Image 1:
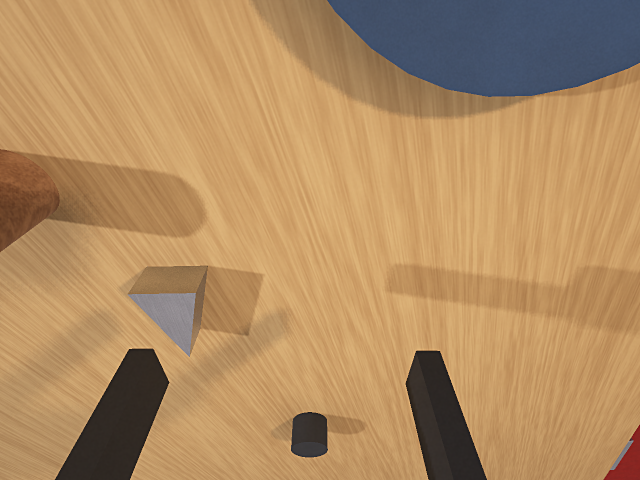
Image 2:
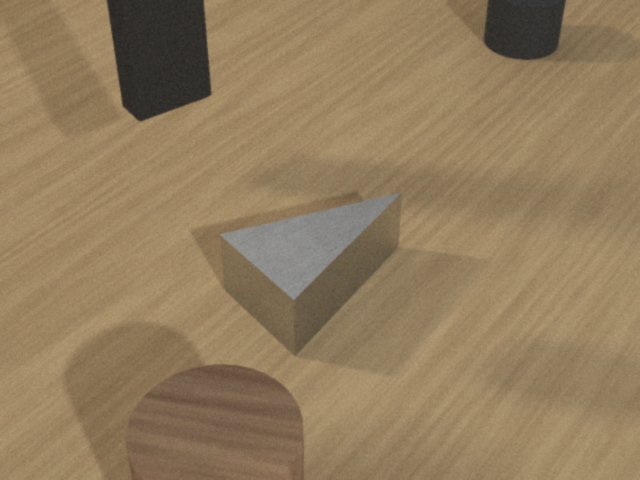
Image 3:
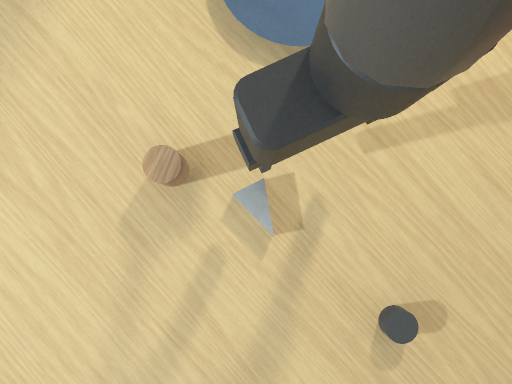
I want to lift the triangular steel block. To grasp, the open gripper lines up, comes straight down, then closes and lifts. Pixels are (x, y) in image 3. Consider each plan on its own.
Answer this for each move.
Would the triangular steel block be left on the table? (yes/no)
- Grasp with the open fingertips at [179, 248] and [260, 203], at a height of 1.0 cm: yes
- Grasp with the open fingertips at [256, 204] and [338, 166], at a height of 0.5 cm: yes
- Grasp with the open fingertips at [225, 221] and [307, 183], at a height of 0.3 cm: no
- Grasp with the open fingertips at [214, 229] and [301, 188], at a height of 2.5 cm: yes
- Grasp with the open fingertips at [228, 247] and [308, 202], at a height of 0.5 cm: no
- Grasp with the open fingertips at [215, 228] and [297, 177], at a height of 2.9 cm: yes
